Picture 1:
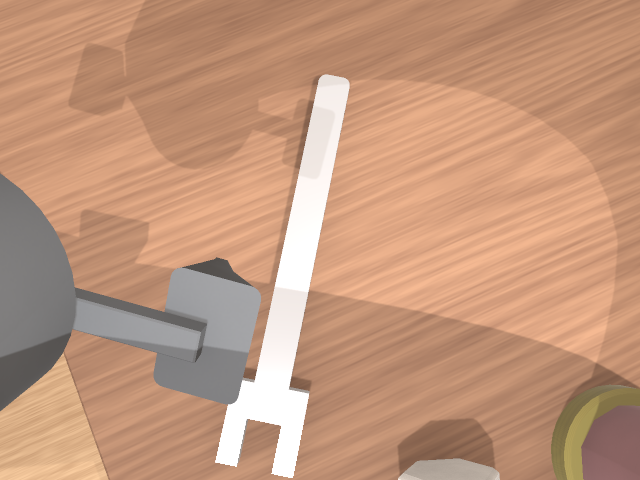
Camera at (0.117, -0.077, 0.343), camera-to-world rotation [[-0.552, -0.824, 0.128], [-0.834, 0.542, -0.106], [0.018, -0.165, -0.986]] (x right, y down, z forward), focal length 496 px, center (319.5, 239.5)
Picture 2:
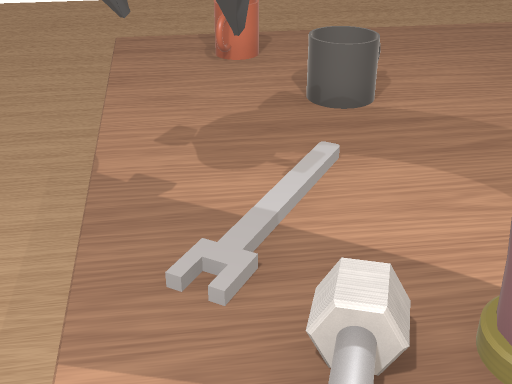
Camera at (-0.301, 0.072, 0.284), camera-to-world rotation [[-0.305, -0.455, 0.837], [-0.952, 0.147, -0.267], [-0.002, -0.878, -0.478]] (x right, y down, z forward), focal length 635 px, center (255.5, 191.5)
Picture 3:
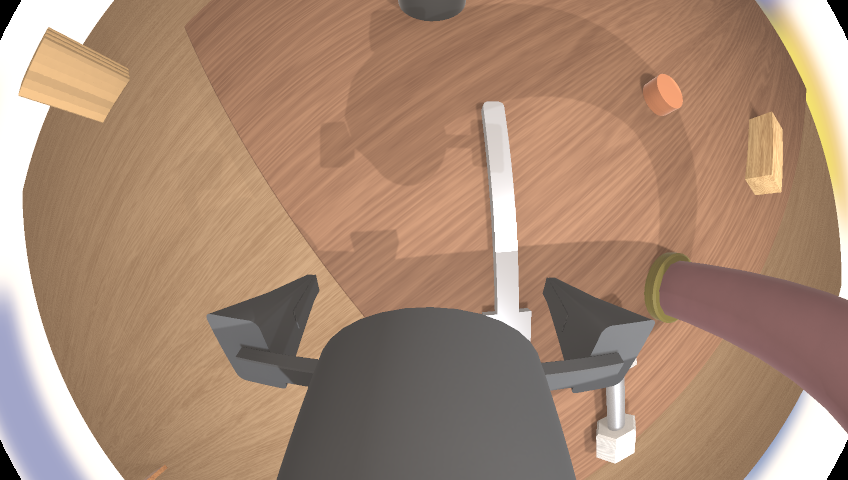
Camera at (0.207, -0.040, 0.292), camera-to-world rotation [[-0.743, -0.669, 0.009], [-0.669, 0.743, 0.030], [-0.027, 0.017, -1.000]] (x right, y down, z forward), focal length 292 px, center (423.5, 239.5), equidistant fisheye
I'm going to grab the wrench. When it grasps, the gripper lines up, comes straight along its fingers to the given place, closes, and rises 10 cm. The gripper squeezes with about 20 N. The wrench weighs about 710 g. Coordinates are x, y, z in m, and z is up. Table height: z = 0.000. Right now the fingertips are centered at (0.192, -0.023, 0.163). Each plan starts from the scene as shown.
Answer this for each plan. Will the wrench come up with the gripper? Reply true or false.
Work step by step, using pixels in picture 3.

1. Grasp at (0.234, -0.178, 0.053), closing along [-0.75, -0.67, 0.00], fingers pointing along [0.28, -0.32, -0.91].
Open fingertips: (453, 98) and (564, 108)
Their height above the table: 0.053 m
Way in: clear.
Between the pads: nothing. They close 0.042 m short of it.
Answer: false

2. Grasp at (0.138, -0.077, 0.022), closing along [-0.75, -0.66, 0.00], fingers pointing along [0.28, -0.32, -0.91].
Open fingertips: (456, 254) and (561, 254)
Their height above the table: 0.022 m
Way in: clear.
Between the pads: nothing. They close 0.008 m short of it.
Answer: false
